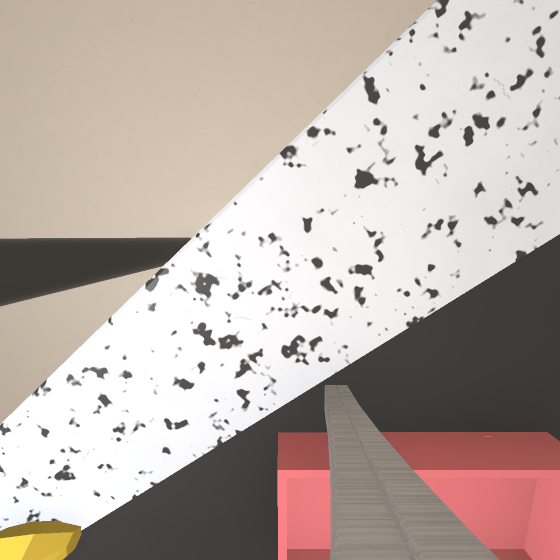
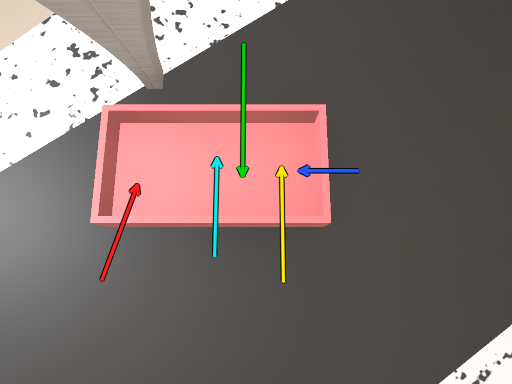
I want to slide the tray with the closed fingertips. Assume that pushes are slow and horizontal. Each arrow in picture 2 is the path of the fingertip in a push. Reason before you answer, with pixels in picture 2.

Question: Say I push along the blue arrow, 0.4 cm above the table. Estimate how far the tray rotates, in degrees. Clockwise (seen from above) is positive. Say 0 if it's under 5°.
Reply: Center of mass: [215, 168]
Path: [357, 170] to [300, 170]
Looking along the push, its line passes 0.1 cm left of the center of mass.
That leaves almost no lever to turn it.
Answer: 0
